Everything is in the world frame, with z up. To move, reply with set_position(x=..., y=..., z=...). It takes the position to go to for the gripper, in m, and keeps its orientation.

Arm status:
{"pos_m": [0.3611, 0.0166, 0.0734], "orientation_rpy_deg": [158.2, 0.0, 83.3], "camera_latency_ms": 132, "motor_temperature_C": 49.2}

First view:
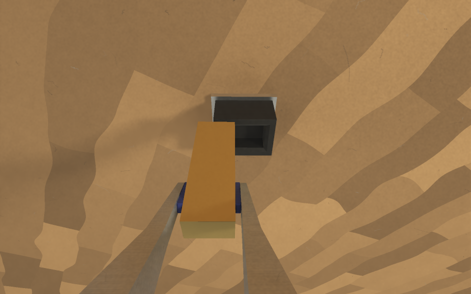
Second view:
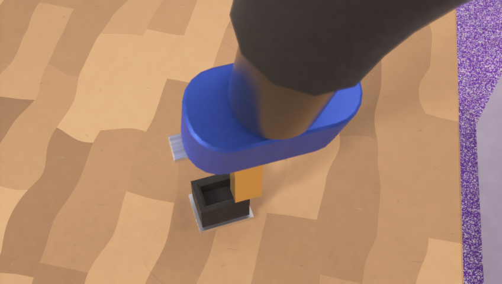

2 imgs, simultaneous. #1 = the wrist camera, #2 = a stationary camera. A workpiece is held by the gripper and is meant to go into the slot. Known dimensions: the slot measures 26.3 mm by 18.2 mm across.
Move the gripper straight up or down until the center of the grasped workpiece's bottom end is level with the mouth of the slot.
set_position(x=0.3611, y=0.0166, z=0.0650)

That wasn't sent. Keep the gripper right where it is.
set_position(x=0.3611, y=0.0166, z=0.0734)

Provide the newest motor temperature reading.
49.2 C
